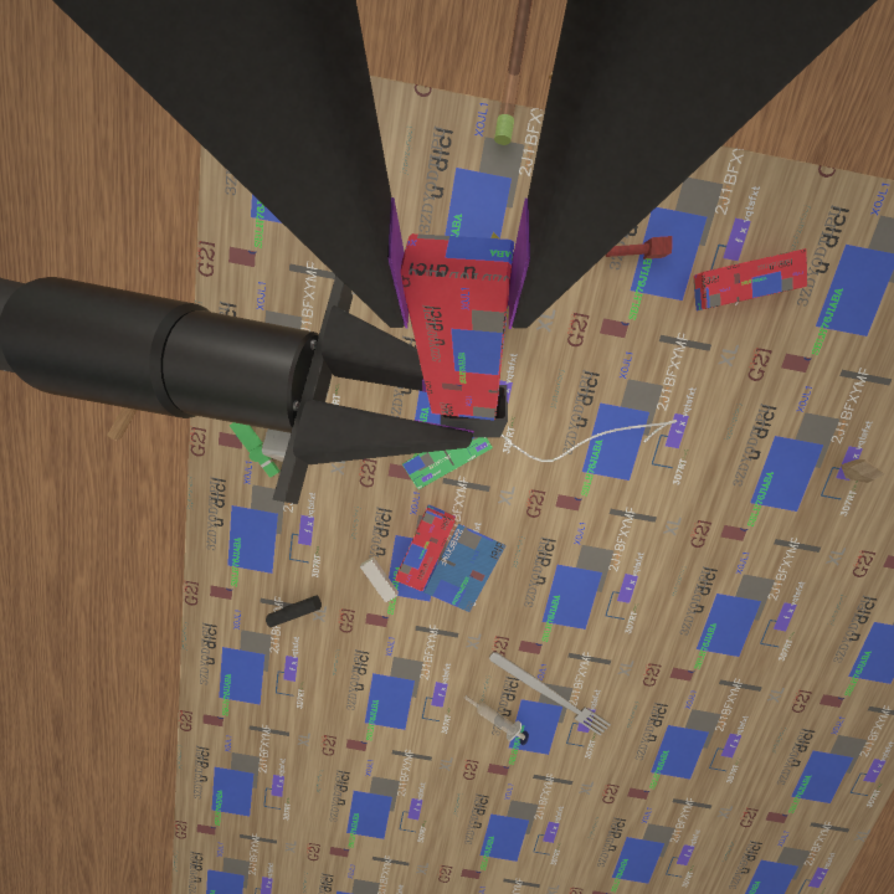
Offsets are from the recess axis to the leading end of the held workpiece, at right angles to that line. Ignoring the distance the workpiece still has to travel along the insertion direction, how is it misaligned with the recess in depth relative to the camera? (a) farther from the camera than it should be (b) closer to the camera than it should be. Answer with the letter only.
b
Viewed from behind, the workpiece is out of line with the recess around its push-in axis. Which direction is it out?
Clockwise
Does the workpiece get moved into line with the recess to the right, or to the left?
right
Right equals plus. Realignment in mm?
4 mm
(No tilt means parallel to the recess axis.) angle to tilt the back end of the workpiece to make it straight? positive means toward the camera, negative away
+9.9°
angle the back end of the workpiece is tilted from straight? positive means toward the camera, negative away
-9.9°
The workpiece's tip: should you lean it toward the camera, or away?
away
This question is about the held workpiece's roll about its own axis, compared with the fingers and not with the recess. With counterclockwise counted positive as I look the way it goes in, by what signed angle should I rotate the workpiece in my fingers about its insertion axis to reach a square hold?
8.0°
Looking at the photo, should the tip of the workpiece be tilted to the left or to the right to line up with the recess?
To the left.
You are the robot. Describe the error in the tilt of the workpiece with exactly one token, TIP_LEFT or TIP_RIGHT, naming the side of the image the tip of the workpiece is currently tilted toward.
TIP_RIGHT
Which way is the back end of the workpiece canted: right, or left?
It's canted left.
